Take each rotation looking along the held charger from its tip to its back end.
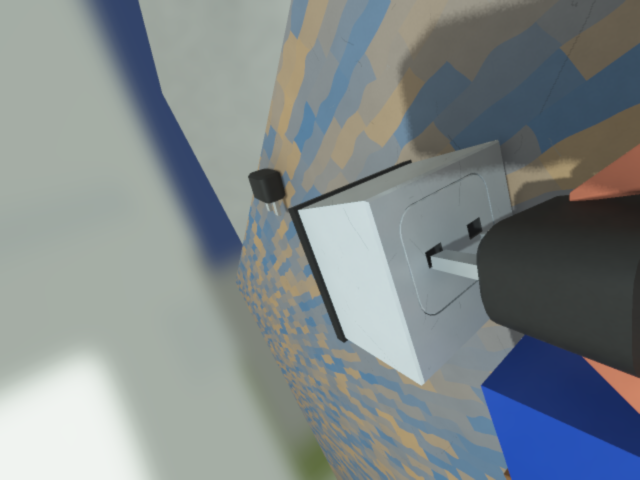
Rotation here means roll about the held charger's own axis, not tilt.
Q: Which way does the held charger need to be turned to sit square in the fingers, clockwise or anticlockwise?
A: Anticlockwise

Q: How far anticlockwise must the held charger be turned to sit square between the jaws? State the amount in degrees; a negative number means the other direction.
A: 17.8
